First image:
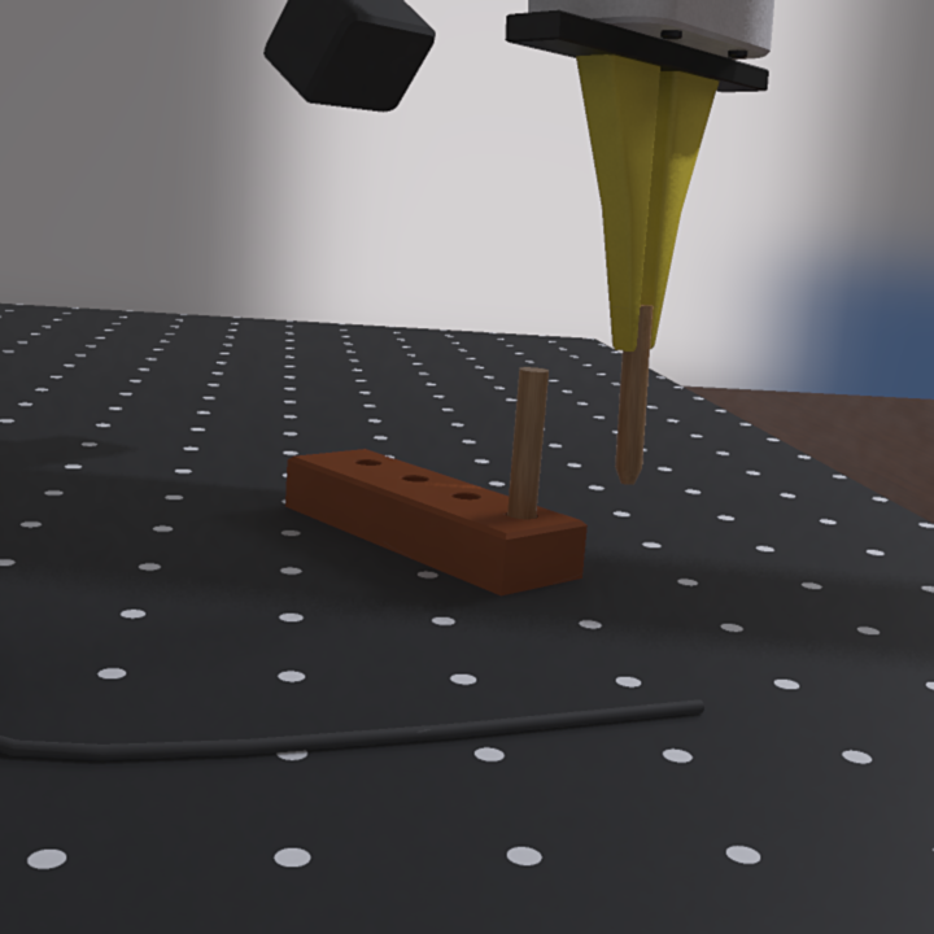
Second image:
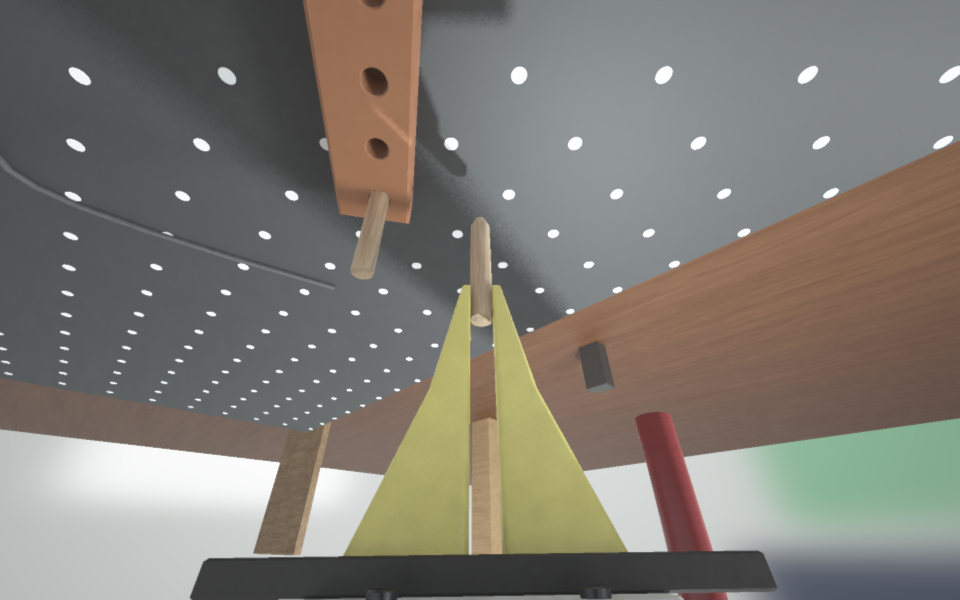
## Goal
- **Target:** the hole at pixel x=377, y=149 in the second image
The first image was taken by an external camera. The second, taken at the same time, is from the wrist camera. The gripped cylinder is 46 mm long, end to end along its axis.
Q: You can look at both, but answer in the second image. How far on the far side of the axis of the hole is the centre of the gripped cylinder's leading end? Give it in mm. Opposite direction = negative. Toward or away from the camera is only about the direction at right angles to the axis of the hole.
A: +20

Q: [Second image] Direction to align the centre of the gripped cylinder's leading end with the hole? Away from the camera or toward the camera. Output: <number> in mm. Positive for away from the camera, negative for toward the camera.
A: -20
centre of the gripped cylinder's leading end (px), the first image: (627, 483)
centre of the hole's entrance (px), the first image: (465, 495)
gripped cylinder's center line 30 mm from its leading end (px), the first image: (635, 368)
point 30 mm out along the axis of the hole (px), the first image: (474, 378)
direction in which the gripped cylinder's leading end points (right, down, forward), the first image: [-0.04, 0.98, 0.19]
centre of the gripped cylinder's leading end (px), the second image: (479, 220)
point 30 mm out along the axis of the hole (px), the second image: (359, 211)
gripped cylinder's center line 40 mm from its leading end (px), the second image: (481, 304)
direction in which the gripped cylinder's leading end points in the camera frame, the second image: [-0.01, -0.80, 0.61]
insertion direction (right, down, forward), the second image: [-0.01, -0.82, 0.57]
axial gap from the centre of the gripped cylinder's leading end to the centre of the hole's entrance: 4 mm
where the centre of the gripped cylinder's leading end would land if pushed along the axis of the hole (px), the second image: (479, 213)
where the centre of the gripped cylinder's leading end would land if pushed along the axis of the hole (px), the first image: (626, 497)

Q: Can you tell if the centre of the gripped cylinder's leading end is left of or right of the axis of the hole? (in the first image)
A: right

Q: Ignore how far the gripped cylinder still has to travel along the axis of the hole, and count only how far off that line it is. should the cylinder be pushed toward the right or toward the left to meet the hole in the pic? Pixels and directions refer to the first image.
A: toward the left
